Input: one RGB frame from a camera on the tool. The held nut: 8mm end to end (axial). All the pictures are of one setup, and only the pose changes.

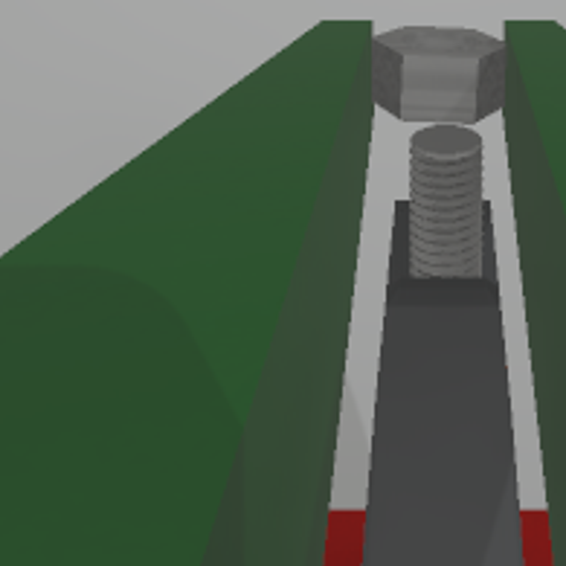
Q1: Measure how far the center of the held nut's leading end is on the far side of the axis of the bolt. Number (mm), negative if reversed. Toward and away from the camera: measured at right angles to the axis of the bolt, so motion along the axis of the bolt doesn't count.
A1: 1

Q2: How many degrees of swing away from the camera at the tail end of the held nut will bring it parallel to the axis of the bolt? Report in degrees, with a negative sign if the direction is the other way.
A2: -5
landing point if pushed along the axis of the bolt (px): (437, 134)

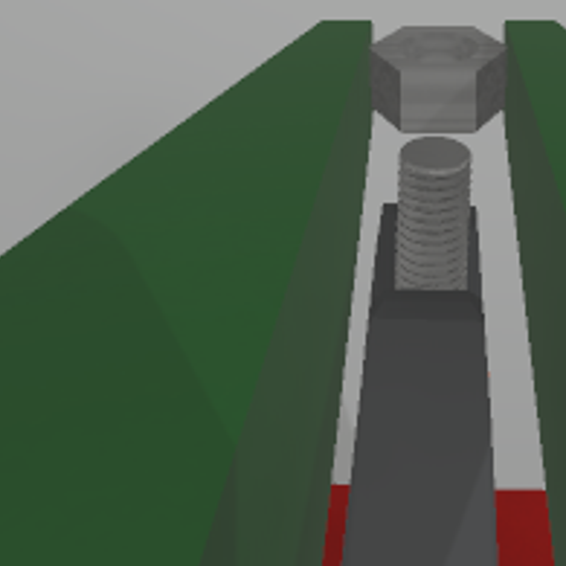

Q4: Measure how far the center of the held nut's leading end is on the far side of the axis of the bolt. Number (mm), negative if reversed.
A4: 1

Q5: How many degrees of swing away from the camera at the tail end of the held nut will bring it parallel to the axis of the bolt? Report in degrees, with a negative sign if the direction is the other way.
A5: 0
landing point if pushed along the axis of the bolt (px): (436, 146)

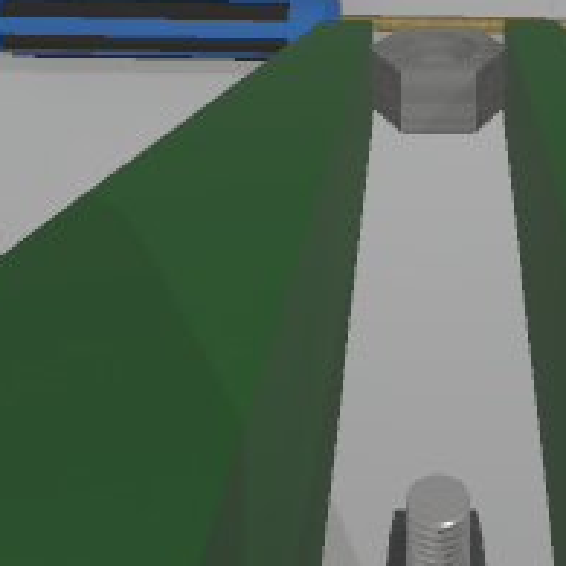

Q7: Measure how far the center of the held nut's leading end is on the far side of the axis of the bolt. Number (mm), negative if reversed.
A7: 0

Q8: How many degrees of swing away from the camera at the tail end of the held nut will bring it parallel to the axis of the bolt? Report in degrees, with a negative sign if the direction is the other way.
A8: 0
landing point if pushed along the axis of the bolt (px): (438, 498)

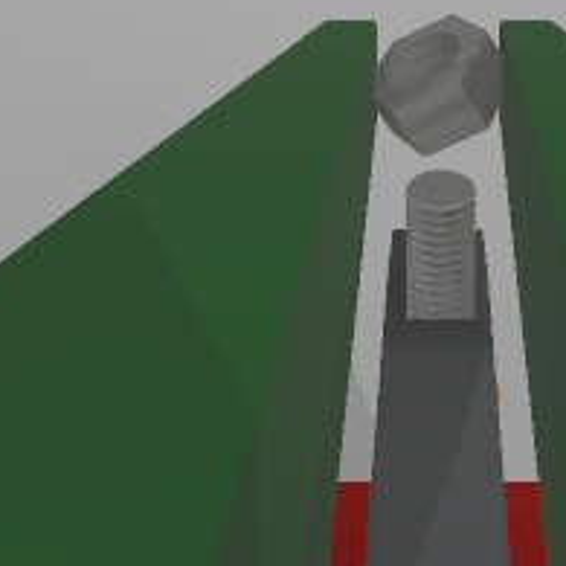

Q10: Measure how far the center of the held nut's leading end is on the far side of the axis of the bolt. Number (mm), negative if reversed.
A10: -1

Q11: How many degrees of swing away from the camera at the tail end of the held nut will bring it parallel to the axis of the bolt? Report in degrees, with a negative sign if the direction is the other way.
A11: 10
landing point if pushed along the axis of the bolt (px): (453, 190)

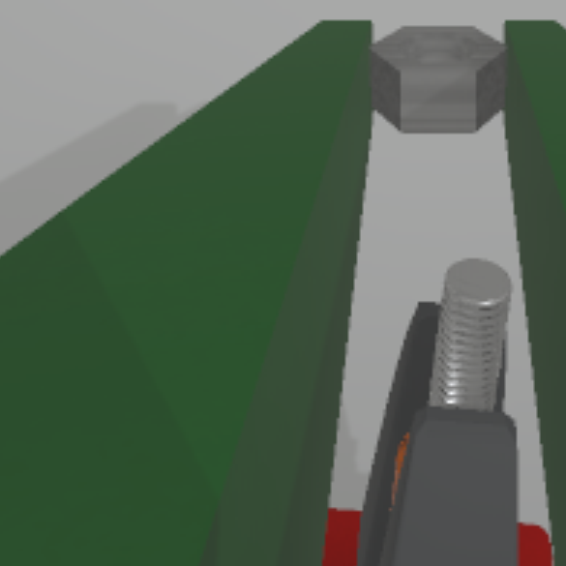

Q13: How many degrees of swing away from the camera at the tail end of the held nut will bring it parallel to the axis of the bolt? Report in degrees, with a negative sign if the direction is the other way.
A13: -4
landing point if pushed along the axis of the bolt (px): (419, 274)
